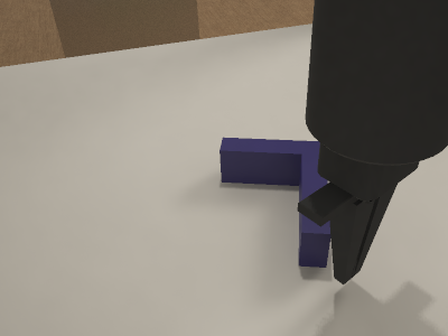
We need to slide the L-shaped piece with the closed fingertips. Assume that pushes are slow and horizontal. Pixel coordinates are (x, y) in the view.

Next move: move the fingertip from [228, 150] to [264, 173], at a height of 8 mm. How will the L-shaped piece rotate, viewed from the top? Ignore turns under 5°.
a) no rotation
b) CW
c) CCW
c
